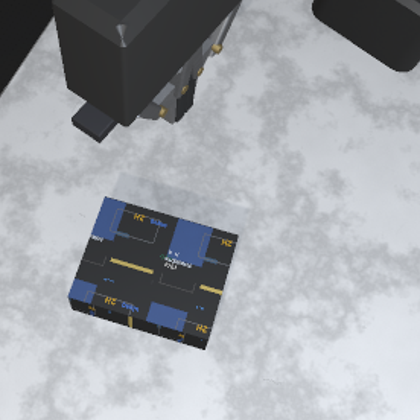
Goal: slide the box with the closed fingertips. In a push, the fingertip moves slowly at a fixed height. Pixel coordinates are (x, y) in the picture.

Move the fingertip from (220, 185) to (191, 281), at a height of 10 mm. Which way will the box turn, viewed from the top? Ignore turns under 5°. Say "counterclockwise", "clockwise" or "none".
clockwise
